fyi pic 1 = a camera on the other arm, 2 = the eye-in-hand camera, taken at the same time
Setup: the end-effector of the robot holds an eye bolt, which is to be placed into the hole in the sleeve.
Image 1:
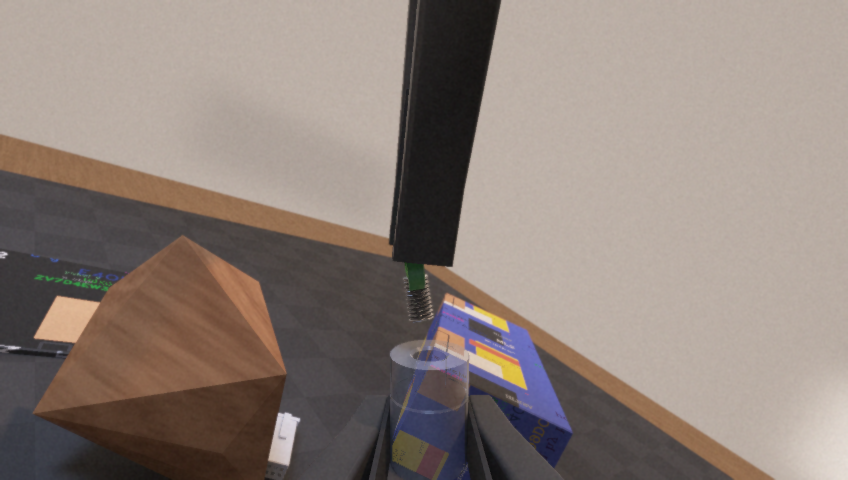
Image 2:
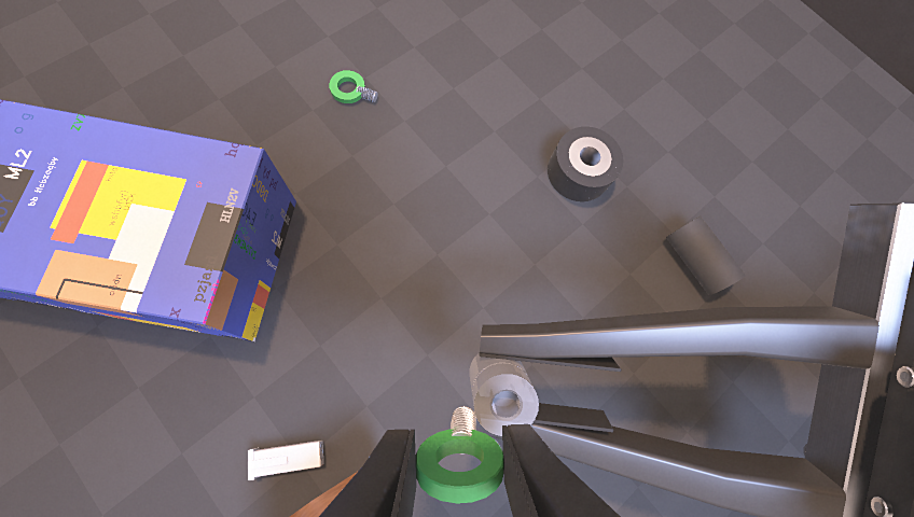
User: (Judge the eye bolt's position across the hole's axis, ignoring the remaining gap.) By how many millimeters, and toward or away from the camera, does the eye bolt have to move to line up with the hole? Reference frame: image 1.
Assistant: 10.7 mm toward the camera.
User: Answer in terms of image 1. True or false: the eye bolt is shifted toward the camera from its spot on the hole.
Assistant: False
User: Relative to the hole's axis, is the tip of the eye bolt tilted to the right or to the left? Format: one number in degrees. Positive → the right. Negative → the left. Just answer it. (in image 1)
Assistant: 9
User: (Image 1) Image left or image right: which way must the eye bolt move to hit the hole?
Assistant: Image right
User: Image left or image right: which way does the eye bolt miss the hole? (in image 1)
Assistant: Image left
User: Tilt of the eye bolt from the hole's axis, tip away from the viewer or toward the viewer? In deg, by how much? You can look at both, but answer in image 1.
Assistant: toward, 5°
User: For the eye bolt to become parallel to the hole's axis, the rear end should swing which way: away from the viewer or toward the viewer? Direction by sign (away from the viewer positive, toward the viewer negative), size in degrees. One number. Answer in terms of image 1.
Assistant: -5
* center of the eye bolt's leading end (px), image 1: (421, 319)
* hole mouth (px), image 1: (429, 353)
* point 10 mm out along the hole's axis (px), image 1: (430, 306)
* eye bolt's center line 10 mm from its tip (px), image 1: (415, 276)
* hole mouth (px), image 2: (506, 405)
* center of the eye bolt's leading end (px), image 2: (464, 416)
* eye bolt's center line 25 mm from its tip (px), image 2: (456, 493)
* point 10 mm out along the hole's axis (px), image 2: (512, 423)
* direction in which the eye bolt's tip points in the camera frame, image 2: [0.07, -0.25, 0.96]
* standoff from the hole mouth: 4.0 mm
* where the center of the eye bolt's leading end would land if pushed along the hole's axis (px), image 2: (463, 409)
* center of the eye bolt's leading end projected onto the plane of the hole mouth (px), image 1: (421, 335)
